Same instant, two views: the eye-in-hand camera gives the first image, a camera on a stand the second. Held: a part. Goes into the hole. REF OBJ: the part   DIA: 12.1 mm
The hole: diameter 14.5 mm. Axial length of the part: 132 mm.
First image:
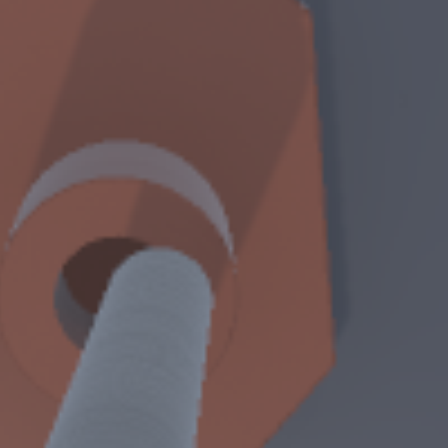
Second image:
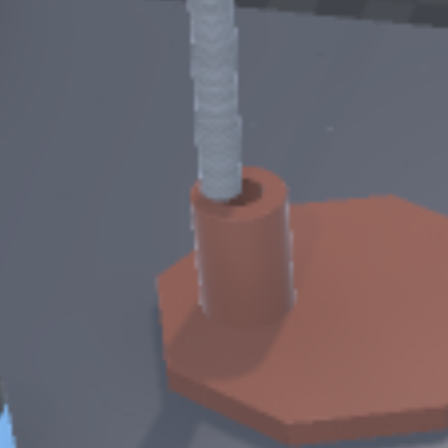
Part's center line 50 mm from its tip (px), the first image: (139, 378)
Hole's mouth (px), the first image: (116, 298)
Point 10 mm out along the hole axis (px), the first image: (115, 313)
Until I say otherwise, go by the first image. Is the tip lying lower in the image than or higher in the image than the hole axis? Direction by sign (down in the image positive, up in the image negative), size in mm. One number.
-0.1
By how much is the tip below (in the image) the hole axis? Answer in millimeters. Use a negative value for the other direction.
-0.1
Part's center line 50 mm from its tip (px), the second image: (212, 32)
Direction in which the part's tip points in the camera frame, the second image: [-0.03, 0.70, 0.72]
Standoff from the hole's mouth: 1.6 mm
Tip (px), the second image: (220, 188)
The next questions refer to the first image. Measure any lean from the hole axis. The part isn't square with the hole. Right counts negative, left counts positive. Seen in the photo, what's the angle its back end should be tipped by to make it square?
-2°
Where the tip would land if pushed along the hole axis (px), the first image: (159, 298)
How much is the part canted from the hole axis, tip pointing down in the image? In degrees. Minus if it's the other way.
+1
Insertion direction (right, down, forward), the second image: [0.01, 0.71, 0.71]
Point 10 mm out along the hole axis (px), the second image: (235, 162)
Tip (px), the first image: (159, 300)
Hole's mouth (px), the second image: (238, 192)
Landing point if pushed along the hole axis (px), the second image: (221, 193)
